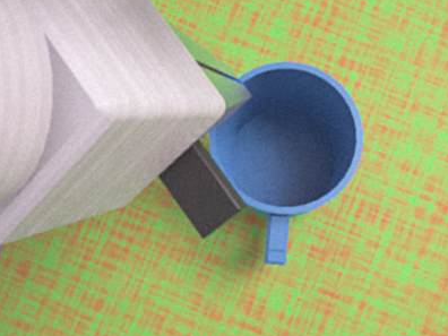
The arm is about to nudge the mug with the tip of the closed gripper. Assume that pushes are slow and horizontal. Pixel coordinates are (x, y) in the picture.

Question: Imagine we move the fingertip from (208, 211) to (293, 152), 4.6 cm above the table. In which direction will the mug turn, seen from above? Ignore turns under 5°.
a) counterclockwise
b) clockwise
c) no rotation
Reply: c
